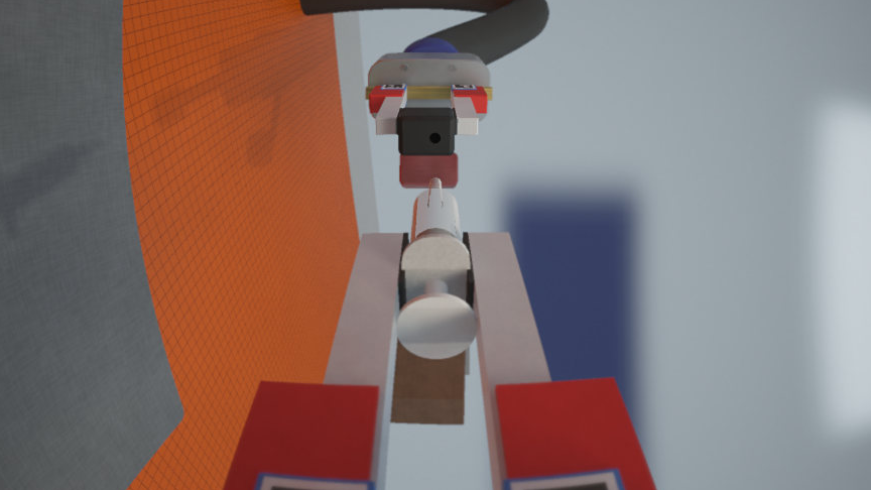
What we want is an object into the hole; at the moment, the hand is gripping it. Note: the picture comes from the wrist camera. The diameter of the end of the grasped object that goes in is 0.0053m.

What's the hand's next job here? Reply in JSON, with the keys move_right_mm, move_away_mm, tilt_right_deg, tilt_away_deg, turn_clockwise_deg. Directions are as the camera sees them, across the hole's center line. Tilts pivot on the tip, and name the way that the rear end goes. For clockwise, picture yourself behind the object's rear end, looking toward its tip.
{"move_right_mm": 0.0, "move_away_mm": 0.0, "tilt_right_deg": 0, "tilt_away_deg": 0, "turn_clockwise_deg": 0}

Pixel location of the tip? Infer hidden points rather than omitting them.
(435, 182)

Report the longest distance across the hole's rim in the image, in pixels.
11 px

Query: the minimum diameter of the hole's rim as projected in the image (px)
11 px

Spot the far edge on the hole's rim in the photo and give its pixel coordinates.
(435, 143)

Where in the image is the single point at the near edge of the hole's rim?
(435, 132)

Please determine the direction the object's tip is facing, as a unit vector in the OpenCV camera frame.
[-0.03, -0.49, 0.87]

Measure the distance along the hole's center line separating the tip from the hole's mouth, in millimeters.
59 mm

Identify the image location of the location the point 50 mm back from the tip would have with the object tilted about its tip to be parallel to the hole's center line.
(435, 250)

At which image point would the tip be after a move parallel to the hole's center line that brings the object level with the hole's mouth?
(435, 138)
